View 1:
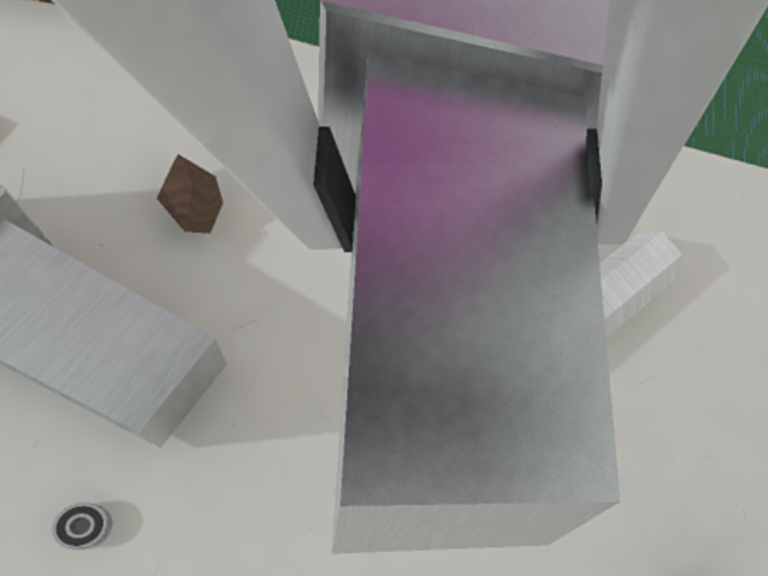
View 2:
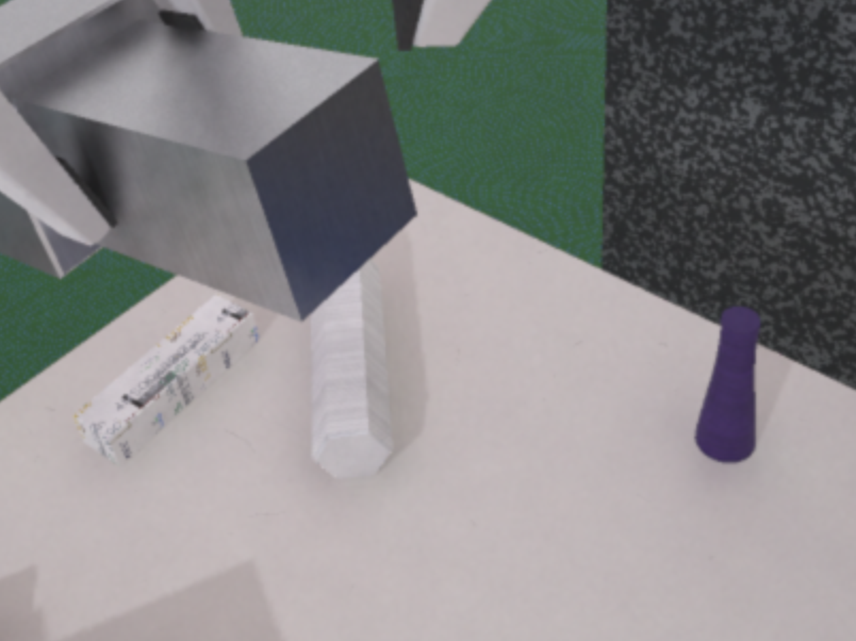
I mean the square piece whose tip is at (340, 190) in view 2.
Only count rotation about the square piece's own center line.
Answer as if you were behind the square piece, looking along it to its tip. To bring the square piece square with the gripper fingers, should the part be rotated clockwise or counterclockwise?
Clockwise
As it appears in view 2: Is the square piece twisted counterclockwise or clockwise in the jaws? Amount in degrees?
Clockwise, 15 degrees
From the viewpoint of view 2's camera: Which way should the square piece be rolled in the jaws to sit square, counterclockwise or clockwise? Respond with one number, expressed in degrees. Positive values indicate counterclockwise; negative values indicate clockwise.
+15
